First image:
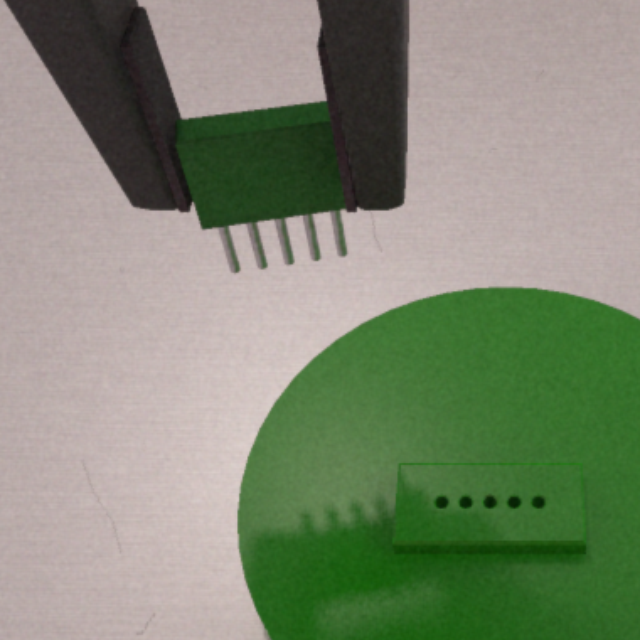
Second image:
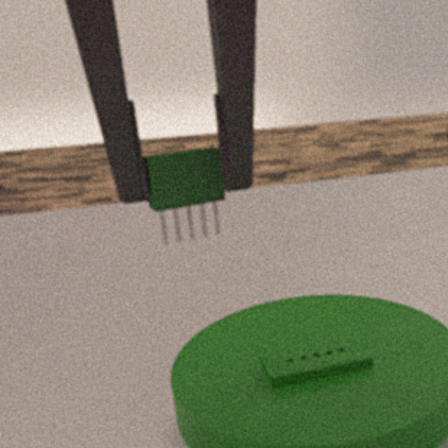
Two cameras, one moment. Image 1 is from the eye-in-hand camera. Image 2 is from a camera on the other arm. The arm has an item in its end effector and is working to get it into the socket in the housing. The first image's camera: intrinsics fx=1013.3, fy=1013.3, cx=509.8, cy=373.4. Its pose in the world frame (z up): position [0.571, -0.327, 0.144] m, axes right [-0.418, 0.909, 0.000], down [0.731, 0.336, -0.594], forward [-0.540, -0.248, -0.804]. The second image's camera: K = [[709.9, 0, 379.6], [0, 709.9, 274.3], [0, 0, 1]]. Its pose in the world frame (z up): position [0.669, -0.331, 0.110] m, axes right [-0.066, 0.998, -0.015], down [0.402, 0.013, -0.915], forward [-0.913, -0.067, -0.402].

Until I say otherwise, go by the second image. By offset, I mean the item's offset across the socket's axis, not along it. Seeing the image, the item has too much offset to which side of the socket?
The left
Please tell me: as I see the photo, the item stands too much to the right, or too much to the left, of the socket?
Too much to the left
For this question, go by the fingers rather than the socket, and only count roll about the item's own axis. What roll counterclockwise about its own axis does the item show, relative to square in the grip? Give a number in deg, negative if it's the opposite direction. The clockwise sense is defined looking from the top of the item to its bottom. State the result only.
13
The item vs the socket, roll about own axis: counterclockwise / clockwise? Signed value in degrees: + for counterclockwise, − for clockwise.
13
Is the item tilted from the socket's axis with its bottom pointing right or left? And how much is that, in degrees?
0°
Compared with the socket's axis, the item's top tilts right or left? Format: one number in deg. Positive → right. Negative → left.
0
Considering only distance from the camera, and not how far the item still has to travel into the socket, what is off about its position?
It is too far from the camera
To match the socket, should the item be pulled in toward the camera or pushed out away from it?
Pulled in
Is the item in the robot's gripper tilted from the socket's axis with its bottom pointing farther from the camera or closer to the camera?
closer
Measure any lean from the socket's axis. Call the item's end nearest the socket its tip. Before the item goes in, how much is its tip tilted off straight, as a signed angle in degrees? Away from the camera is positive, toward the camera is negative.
-3°
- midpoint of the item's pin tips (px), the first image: (289,261)
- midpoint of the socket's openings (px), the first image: (489,501)
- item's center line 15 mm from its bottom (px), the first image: (269,172)
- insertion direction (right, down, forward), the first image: [0.00, 0.59, 0.80]
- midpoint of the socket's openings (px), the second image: (316,354)
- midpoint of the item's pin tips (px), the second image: (192,238)
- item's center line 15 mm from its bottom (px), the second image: (185,182)
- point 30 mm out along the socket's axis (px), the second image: (310,249)
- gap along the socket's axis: 30.1 mm
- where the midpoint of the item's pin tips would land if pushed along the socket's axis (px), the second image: (205,340)
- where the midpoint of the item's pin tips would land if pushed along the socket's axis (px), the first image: (323,393)
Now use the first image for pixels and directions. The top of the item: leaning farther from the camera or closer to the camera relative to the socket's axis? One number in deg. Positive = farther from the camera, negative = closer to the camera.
3
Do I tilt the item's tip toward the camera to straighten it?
No.
